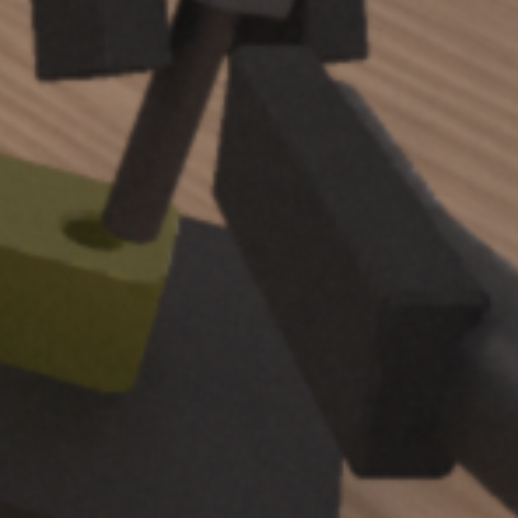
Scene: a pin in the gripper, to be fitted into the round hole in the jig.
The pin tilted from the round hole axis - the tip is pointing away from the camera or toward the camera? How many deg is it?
7.5 deg toward

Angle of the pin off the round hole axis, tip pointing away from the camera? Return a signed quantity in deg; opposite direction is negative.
-7.5

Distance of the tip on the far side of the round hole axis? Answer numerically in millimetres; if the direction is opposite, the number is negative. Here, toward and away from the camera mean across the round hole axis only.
-12.9

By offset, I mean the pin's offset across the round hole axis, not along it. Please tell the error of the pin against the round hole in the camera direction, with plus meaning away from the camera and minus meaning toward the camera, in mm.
-12.9 mm

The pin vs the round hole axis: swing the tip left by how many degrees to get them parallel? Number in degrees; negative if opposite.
-3.7

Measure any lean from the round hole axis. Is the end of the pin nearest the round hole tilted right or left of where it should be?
left
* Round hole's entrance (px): x=95, y=229
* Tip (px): x=127, y=231
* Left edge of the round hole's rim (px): x=65, y=221
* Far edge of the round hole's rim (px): x=99, y=214
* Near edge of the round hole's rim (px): x=90, y=245
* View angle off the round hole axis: 58.9 deg
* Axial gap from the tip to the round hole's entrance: 9.0 mm
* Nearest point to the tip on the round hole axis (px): x=108, y=181
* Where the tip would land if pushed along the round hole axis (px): x=113, y=280
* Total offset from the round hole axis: 13.7 mm
